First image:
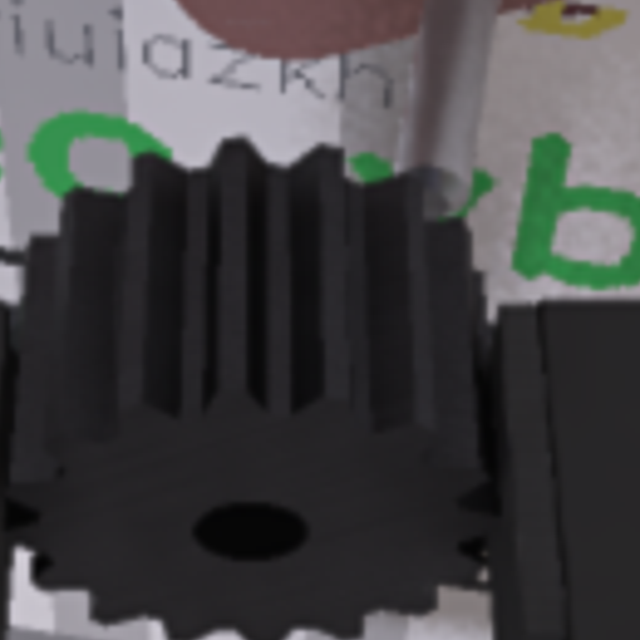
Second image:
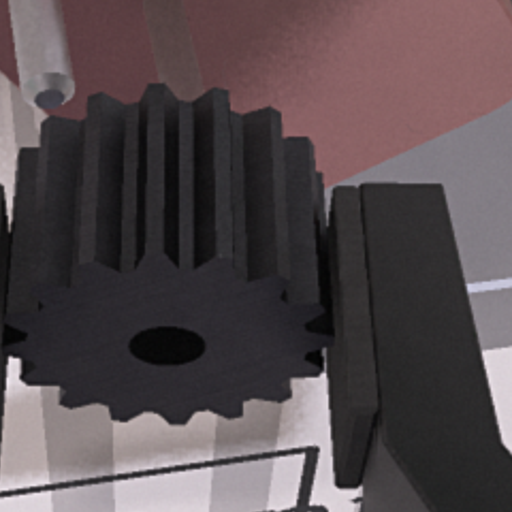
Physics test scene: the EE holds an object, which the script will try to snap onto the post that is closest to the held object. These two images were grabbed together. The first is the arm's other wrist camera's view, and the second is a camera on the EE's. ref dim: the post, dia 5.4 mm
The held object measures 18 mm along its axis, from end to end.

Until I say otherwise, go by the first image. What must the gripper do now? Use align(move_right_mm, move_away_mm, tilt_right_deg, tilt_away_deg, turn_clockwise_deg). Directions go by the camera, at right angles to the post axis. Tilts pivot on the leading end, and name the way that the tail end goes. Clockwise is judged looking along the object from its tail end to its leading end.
align(10.3, 1.3, -10, 1, 0)
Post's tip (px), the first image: (427, 204)
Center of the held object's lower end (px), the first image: (252, 287)
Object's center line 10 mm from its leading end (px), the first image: (251, 417)
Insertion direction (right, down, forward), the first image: [0.18, -0.77, 0.61]
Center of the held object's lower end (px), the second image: (168, 182)
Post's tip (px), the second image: (49, 99)
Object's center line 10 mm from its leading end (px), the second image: (167, 269)
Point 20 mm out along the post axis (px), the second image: (75, 264)
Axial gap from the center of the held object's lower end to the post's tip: 11 mm
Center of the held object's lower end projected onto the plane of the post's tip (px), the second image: (151, 100)
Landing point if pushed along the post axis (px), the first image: (280, 163)
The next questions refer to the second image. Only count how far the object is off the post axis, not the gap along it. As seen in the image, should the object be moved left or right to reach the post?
Left
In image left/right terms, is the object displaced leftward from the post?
No
